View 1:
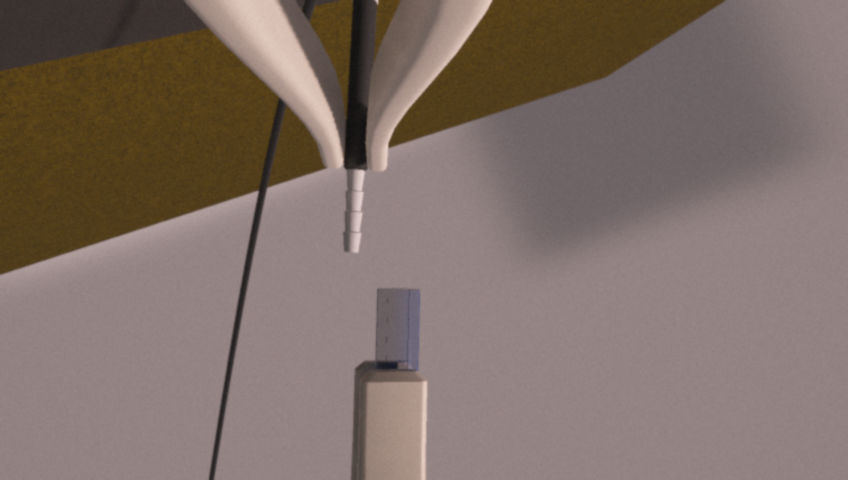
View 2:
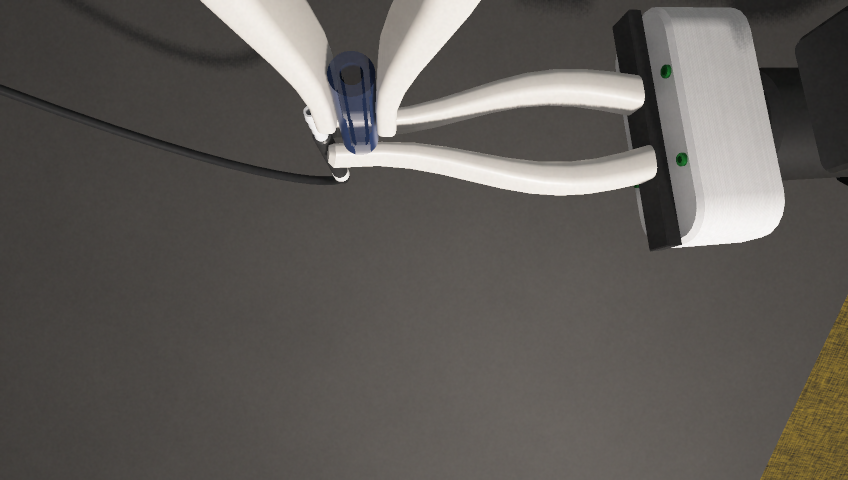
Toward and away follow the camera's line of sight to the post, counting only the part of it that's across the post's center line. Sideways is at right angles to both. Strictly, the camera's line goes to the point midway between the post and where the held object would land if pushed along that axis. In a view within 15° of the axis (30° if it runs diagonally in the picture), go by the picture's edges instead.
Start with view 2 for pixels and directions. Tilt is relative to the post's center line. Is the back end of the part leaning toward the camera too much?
Yes
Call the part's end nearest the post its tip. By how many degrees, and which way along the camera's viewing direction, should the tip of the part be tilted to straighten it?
3° toward the camera
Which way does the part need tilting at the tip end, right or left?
Right
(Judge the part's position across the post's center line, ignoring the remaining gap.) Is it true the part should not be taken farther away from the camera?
No
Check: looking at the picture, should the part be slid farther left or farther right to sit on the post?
Farther left
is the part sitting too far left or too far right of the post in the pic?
too far right
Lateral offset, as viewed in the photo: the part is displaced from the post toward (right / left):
Right
